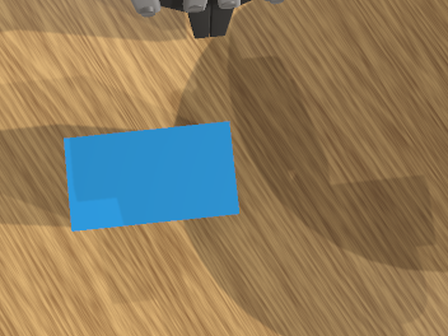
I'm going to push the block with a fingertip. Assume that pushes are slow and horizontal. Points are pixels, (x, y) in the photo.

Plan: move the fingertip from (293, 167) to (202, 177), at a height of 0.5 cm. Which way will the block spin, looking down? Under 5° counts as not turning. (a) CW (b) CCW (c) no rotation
c
